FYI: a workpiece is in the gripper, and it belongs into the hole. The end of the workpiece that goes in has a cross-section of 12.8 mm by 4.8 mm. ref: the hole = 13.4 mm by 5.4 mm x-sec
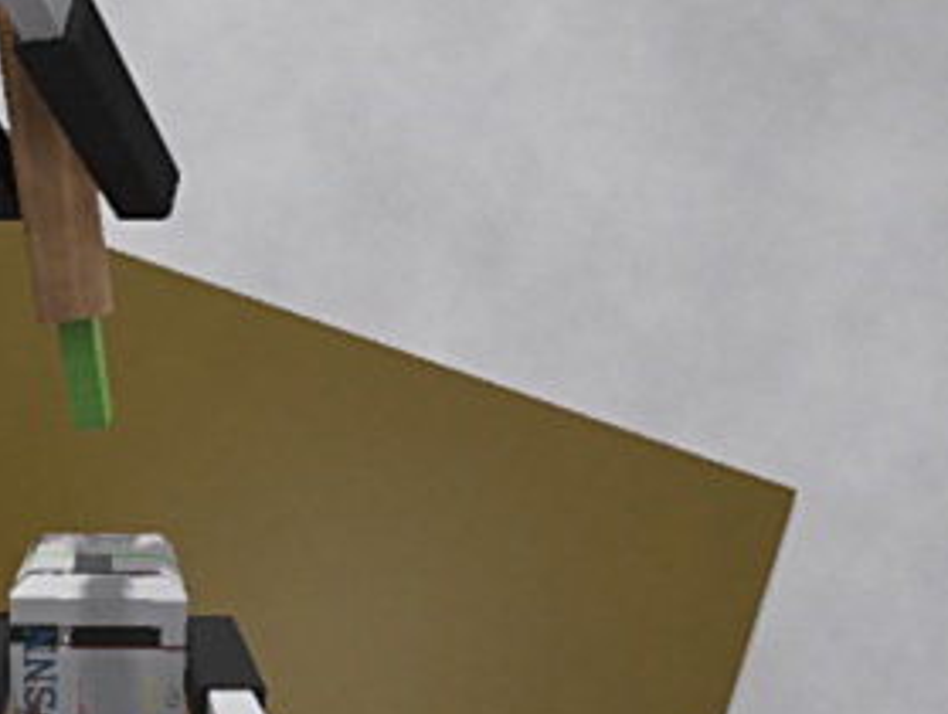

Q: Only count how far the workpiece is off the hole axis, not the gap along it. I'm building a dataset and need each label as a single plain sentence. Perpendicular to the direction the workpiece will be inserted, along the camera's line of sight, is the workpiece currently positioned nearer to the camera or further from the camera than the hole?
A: It is positioned further from the camera.

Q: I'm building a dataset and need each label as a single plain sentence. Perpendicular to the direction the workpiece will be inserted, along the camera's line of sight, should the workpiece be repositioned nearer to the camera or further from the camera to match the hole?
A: It should be repositioned nearer to the camera.

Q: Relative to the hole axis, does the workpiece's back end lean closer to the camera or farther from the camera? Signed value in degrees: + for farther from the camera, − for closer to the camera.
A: -2

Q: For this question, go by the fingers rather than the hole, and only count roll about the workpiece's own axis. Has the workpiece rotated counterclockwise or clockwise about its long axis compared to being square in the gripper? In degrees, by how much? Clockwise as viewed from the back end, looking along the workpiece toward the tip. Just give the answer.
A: 22° counterclockwise

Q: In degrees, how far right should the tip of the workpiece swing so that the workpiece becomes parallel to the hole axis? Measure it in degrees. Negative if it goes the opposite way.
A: -9

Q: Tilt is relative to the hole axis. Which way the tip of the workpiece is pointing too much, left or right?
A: It points too much to the right.

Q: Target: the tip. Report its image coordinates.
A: (93, 424)

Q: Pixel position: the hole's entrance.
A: (92, 562)

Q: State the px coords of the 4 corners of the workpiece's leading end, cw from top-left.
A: (81, 421), (111, 417), (105, 427), (73, 431)

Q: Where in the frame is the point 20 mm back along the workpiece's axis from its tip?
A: (73, 281)

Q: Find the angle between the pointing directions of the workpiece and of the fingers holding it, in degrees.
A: 58

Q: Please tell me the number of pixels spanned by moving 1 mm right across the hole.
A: 7.2

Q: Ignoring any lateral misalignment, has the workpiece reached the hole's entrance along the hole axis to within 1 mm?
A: no

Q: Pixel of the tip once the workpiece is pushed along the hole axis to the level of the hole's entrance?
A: (91, 546)

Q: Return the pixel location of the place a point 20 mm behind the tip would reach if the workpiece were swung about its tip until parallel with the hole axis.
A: (95, 280)

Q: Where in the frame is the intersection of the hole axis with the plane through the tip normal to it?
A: (94, 431)
